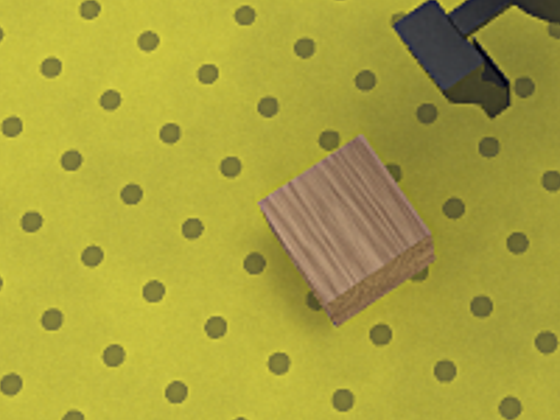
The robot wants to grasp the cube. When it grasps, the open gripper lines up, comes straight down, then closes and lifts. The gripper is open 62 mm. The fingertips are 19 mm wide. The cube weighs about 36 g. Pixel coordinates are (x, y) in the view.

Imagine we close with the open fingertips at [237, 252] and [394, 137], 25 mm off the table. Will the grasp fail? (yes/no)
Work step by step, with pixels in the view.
Way in: clear.
The fingers overlap it by 14 mm from their tips.
Width at the pads: 38 mm
Once gripped, the pads press on it head-on.
Weight: about 36 g
Center of mass: [348, 232], 15 mm horizontally from the middle of where it's gripped
The pads can hold that.
Answer: no
